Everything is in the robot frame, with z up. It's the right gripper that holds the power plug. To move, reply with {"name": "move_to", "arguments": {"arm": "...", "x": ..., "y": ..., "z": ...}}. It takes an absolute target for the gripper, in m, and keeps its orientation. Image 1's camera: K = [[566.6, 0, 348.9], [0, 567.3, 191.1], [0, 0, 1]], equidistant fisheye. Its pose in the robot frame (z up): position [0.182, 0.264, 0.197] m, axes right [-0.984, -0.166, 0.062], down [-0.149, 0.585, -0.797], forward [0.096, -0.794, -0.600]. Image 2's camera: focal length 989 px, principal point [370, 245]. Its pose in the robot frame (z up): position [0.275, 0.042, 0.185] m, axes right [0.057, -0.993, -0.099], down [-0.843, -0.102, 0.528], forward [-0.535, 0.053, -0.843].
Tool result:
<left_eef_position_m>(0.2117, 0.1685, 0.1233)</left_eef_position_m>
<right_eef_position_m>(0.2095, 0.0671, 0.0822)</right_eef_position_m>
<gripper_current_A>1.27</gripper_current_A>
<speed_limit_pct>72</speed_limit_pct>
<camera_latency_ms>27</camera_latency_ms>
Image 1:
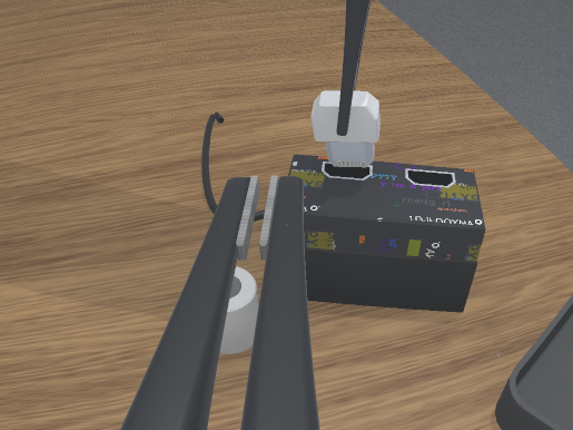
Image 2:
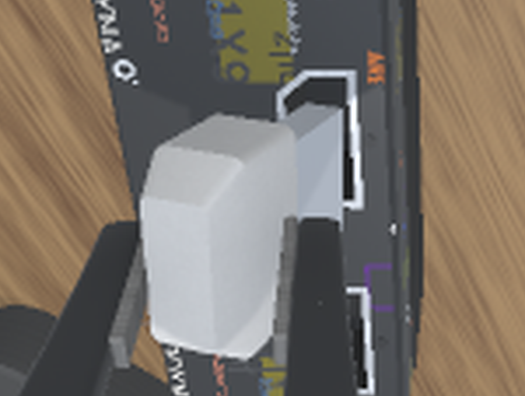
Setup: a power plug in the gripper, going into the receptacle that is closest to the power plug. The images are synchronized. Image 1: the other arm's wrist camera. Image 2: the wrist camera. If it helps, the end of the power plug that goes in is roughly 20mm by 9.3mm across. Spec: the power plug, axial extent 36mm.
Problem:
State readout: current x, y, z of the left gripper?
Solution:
(0.2117, 0.1685, 0.1233)
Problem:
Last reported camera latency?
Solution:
27 ms
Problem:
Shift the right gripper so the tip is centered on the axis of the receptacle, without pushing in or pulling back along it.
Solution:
{"name": "move_to", "arguments": {"arm": "right", "x": 0.2109, "y": 0.0672, "z": 0.0822}}
